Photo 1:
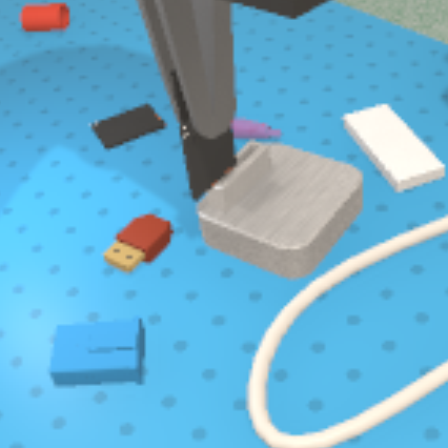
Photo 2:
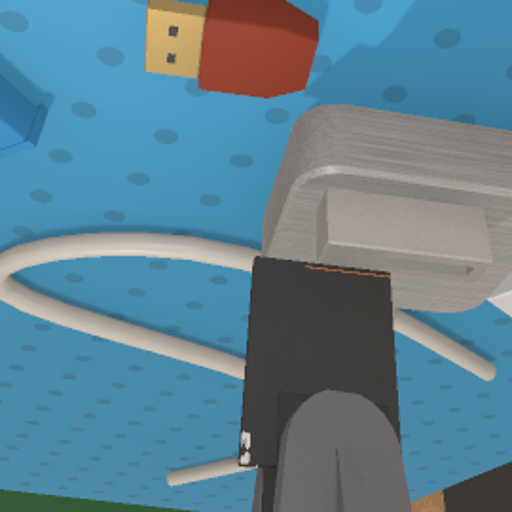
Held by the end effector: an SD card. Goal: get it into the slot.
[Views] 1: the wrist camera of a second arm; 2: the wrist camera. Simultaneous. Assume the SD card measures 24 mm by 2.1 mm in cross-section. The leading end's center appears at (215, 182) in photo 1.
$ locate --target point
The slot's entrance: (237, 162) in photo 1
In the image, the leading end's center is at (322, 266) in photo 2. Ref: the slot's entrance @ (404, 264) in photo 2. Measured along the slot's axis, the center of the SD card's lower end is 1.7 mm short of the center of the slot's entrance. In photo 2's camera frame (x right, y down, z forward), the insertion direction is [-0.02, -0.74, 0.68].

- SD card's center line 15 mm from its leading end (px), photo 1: (210, 149)
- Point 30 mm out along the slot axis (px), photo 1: (227, 95)
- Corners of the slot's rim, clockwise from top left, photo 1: (213, 180), (252, 144), (259, 146), (220, 182)
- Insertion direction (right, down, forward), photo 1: [0.08, 0.84, 0.54]
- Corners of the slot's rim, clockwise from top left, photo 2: (338, 251), (474, 267), (467, 276), (333, 261)
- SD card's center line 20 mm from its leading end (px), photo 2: (322, 384)
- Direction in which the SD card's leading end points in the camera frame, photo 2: [-0.01, -0.76, 0.65]
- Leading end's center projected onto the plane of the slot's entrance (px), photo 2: (322, 257)
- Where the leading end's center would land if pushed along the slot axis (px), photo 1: (215, 185)
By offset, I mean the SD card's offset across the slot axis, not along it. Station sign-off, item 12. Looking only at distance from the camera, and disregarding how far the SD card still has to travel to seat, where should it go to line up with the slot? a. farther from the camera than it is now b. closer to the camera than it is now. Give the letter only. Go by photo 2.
a
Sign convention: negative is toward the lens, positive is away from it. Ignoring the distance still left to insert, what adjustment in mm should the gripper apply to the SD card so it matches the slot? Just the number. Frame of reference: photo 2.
4
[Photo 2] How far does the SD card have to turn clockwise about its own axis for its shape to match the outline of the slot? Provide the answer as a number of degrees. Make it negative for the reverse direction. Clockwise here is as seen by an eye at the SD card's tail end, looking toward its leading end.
-1
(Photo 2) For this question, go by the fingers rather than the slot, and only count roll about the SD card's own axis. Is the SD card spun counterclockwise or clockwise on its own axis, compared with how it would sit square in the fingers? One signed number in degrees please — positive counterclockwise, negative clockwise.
9
